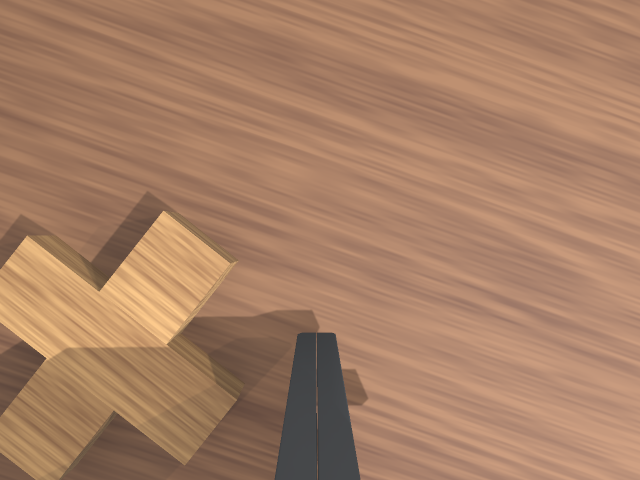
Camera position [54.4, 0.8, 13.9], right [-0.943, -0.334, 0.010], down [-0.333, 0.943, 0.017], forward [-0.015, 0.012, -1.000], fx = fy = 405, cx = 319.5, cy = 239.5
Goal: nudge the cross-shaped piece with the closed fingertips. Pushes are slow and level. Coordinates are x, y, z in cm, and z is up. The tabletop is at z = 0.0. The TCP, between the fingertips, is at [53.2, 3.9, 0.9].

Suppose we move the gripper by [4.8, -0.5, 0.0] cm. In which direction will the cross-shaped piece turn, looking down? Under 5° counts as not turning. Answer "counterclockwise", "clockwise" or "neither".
counterclockwise

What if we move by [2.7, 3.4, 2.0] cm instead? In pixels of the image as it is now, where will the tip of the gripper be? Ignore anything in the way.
[182, 438]
